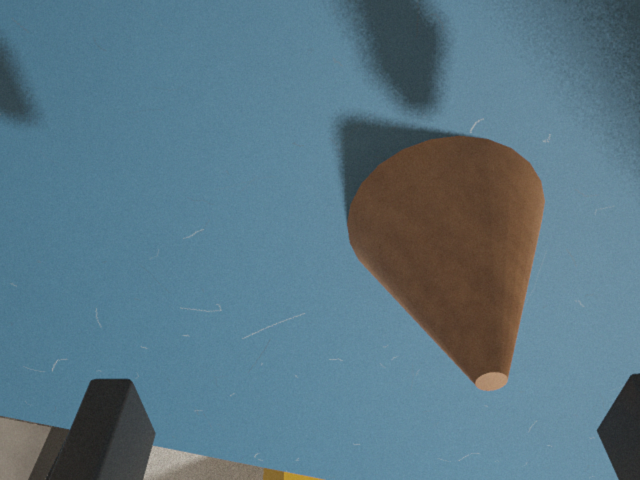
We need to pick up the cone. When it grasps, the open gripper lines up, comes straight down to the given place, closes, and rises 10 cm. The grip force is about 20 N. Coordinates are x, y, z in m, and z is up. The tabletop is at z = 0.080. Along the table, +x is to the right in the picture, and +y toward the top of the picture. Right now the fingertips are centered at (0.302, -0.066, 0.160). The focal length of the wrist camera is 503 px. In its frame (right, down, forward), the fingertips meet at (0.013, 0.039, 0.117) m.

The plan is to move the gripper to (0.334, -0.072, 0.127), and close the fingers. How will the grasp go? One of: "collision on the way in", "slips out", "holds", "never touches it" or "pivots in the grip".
holds

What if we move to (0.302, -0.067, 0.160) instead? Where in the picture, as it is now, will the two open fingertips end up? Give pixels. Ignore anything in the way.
(146, 410) and (609, 406)

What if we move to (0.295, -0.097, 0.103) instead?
(188, 315) and (490, 312)
